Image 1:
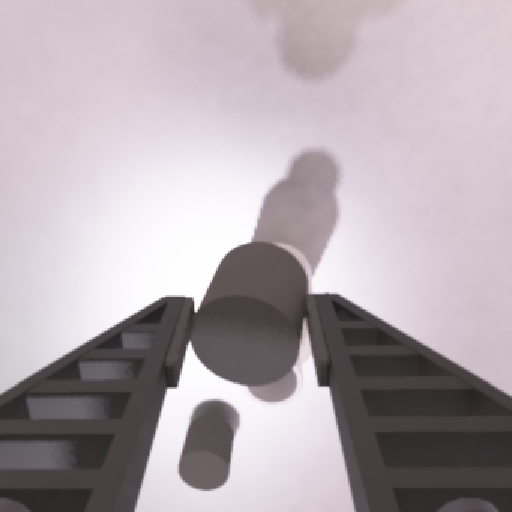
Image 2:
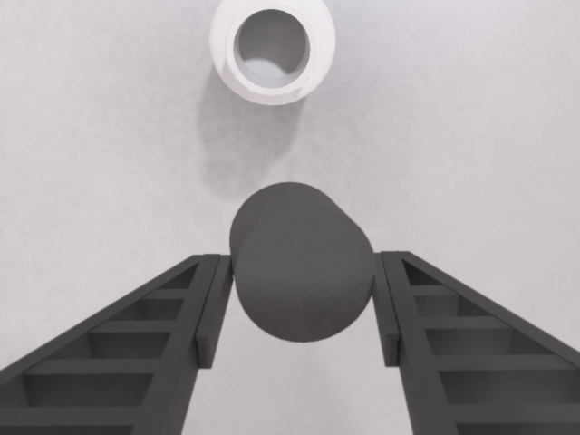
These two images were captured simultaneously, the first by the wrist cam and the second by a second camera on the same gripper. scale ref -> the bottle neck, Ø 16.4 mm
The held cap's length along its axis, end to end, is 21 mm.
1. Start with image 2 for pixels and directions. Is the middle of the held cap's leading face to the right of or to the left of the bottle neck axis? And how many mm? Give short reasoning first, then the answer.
Leading end at [288, 239], bottle neck at [271, 49]
Gap along the axis ≈ 8.6 mm
Pushed straight on, it lands at [287, 223]
Its miss has a component of 14.8 px right
Scale that way ≈ 5.51 px/mm
Offset = 14.8 / 5.51 = 2.7 mm
=> Right, 2.7 mm
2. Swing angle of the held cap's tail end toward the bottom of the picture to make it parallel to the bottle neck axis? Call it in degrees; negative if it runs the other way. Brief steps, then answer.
Leading end at [288, 239]
20 mm back along its center line: [305, 273]
If it were straight, that would be at [290, 287]
The difference has a component of 13.0 px toward the top of the picture
At about 6.23 px/mm, that's 13.0 / 6.23 = 2.1 mm
Its tail end leans asin(2.1 / 20) = 6° that way, so its leading end points toward the bottom of the picture
=> 6
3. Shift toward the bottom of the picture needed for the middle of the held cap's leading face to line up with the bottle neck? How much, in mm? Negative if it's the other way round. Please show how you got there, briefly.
Leading end at [288, 239], bottle neck at [271, 49]
Gap along the axis ≈ 8.6 mm
Pushed straight on, it lands at [287, 223]
Its miss has a component of 174.2 px toward the bottom of the picture
Scale that way ≈ 5.43 px/mm
Offset = 174.2 / 5.43 = 32.1 mm
=> -32.1
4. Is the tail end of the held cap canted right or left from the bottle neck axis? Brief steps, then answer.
Leading end at [288, 239]
20 mm back along its center line: [305, 273]
If it were straight, that would be at [290, 287]
The difference has a component of 15.2 px right
At about 6.79 px/mm, that's 15.2 / 6.79 = 2.2 mm
Its tail end leans asin(2.2 / 20) = 6° that way, so its leading end points left
=> Right
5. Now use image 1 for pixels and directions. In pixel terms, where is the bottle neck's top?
[271, 381]
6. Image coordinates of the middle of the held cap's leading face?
[261, 283]
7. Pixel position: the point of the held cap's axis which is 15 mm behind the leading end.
[249, 323]
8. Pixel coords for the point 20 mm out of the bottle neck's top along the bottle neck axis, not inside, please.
[269, 435]
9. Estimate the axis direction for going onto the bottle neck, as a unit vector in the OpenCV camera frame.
[0.08, -0.40, 0.91]
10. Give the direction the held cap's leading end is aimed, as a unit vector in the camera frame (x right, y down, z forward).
[0.19, -0.49, 0.85]
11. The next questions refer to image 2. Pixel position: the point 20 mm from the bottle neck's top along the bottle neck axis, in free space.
[270, 59]
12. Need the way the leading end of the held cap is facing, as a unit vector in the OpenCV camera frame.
[-0.13, -0.21, 0.97]
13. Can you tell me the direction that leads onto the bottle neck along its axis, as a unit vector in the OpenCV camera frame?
[-0.02, -0.32, 0.95]
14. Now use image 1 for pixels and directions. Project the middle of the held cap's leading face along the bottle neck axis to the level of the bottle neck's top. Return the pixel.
[262, 267]
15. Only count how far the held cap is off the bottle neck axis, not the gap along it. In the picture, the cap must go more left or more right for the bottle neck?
More right
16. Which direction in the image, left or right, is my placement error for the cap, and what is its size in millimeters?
Left, 4.0 mm
